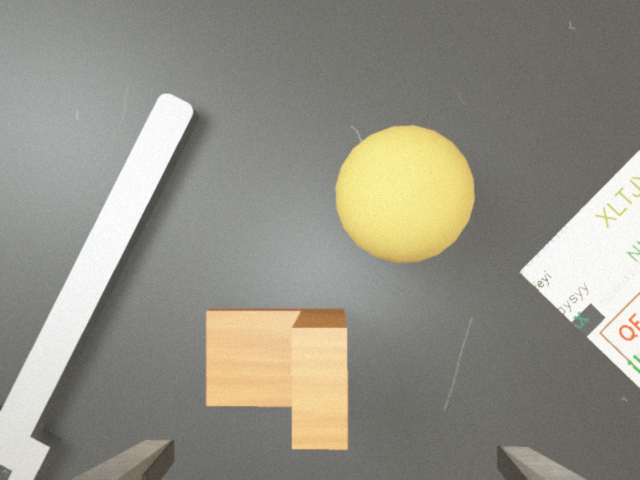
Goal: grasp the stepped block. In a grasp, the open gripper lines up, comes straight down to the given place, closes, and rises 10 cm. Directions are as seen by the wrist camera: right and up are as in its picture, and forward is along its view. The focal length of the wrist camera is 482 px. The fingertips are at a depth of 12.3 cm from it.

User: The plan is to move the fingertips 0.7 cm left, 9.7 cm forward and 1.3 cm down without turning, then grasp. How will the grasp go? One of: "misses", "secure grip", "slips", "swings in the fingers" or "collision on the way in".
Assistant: secure grip
